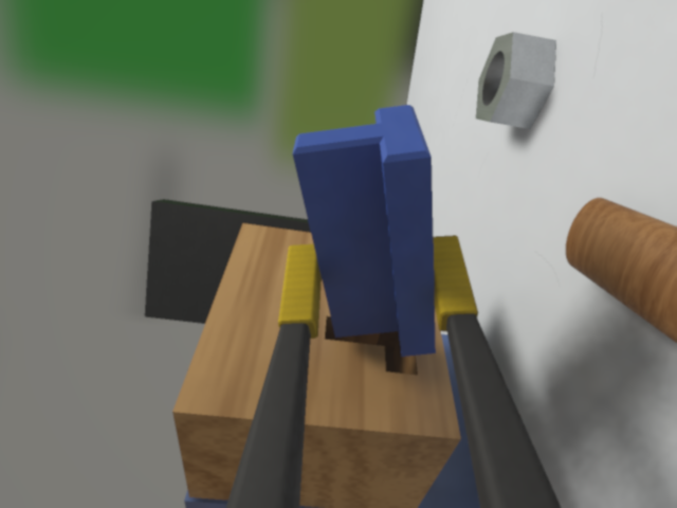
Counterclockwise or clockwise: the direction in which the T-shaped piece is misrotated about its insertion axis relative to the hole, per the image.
counterclockwise
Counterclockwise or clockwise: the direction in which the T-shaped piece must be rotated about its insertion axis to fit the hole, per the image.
clockwise
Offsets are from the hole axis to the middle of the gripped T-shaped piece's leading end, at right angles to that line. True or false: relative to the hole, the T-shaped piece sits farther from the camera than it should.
False
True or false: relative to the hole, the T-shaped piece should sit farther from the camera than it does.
True
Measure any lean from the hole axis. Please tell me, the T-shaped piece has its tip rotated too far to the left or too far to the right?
Too far to the right.
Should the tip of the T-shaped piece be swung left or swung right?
It should be swung left.
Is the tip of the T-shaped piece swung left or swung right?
It's swung right.
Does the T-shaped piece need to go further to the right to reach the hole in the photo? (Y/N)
N
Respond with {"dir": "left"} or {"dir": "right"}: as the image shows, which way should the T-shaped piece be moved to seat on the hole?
{"dir": "left"}
